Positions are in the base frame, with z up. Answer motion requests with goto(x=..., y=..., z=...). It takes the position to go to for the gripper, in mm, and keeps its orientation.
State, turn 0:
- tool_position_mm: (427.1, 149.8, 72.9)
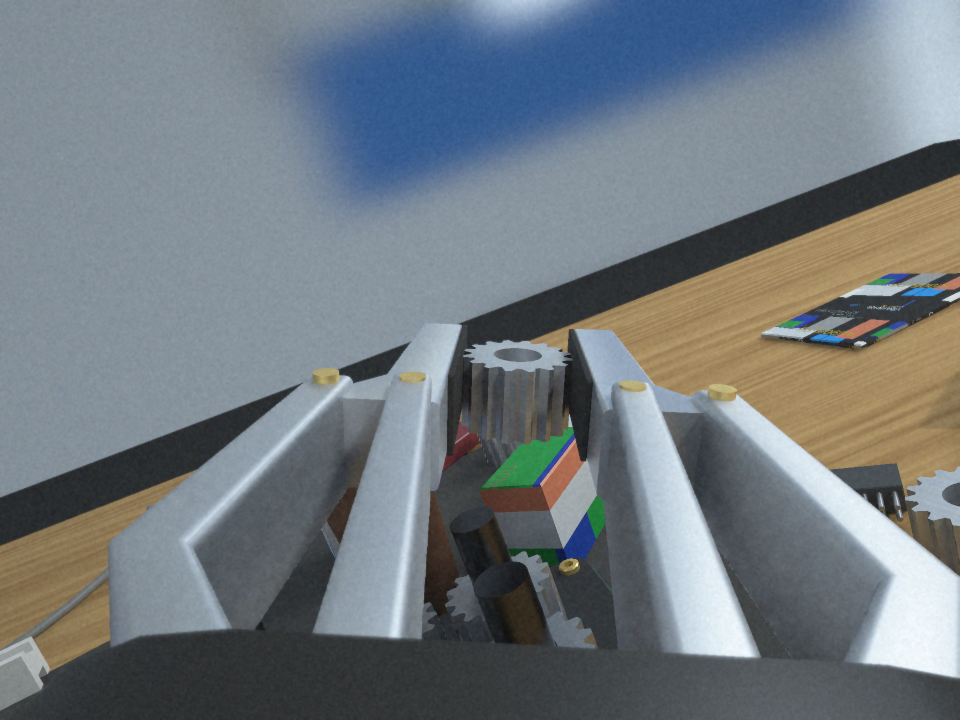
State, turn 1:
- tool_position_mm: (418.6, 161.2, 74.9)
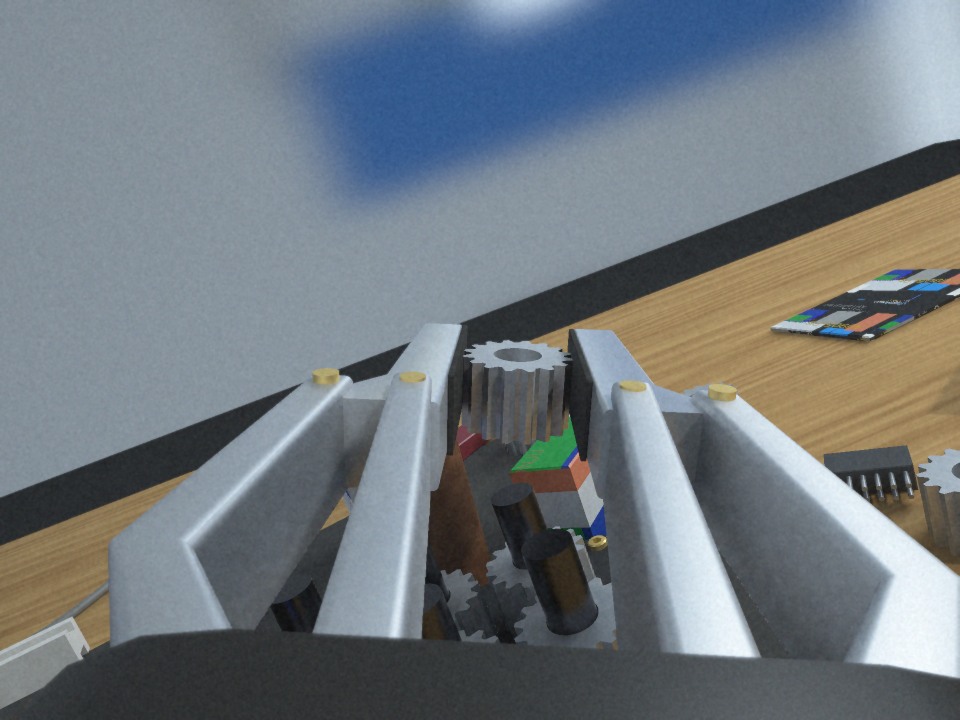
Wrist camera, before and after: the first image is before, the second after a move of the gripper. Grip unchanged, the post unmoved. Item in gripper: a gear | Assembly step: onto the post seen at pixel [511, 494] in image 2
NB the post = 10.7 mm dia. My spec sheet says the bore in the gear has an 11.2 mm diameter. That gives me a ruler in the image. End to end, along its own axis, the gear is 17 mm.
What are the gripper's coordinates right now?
(418.6, 161.2, 74.9)
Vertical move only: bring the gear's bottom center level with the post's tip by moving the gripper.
goto(x=418.6, y=161.2, z=58.8)
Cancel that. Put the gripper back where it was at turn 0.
goto(x=427.1, y=149.8, z=72.9)
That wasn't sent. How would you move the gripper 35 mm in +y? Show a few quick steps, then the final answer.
Now at (418.6, 161.2, 74.9)
Move by (0.0, 35.0, 0.0)
x: 418.6 + 0.0 = 418.6
y: 161.2 + 35.0 = 196.2
z: 74.9 + 0.0 = 74.9
Answer: goto(x=418.6, y=196.2, z=74.9)
